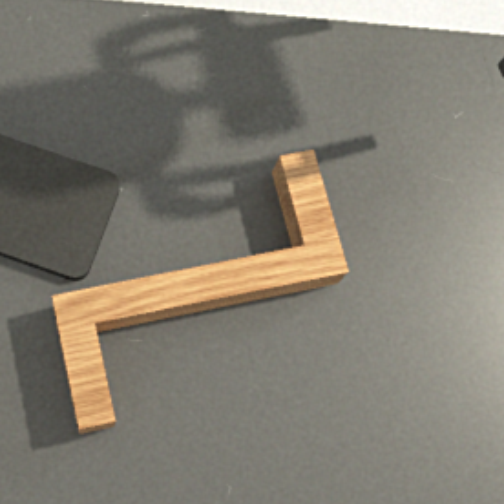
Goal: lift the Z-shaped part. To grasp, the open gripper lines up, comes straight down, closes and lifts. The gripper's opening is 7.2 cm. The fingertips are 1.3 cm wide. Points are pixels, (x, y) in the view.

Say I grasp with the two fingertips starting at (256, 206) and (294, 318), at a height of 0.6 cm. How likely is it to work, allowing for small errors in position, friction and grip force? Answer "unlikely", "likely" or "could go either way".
likely
